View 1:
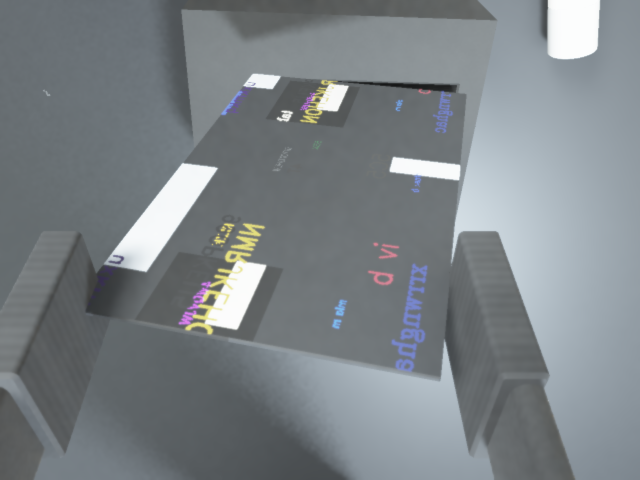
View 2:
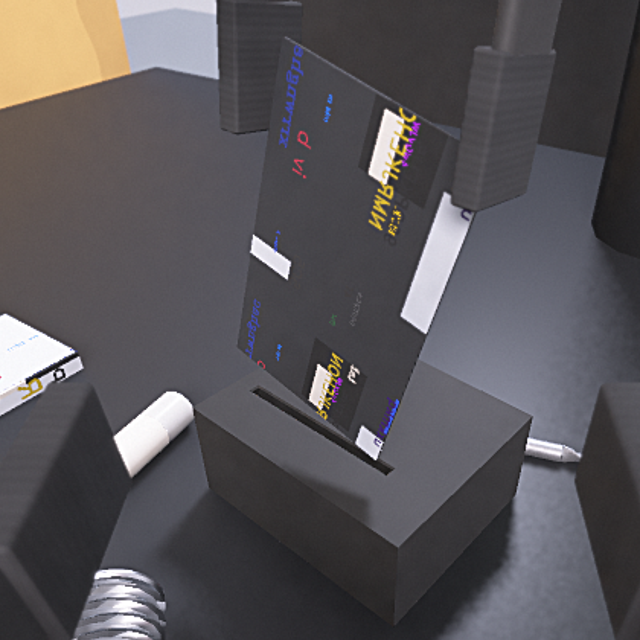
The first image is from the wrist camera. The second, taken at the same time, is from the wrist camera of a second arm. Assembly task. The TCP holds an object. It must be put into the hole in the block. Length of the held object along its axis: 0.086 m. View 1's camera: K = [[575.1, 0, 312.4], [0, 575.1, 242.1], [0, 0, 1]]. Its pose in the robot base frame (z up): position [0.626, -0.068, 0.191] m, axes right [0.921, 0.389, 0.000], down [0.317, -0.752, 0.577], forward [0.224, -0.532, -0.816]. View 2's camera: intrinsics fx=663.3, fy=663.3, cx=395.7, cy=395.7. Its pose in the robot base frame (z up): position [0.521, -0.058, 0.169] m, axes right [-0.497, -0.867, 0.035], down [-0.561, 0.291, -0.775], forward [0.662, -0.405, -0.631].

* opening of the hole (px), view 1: [356, 87]
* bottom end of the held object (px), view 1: [356, 84]
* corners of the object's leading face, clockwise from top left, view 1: [258, 73], [460, 93], [460, 96], [258, 77]
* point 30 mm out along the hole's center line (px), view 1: [364, 133]
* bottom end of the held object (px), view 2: [304, 401]
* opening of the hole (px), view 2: [317, 427]
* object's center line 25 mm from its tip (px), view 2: [321, 333]
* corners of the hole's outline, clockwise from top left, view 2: [251, 390], [258, 386], [392, 468], [386, 473]
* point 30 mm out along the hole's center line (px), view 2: [313, 344]
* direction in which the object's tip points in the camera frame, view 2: [-0.27, 0.69, 0.67]
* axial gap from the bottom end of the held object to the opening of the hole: 14.5 mm
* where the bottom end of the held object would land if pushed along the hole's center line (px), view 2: [307, 439]
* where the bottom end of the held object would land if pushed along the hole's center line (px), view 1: [352, 65]

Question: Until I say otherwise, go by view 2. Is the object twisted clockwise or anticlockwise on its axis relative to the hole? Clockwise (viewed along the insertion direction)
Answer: anticlockwise

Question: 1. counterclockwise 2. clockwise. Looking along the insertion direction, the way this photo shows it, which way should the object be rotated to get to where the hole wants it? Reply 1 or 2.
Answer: 2

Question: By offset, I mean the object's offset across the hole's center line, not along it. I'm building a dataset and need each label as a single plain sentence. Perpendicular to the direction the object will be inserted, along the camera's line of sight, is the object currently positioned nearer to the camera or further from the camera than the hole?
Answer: It is positioned nearer to the camera.

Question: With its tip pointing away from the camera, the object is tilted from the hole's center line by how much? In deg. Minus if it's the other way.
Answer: 7

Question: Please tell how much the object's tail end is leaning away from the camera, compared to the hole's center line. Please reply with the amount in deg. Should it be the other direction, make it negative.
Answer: -7
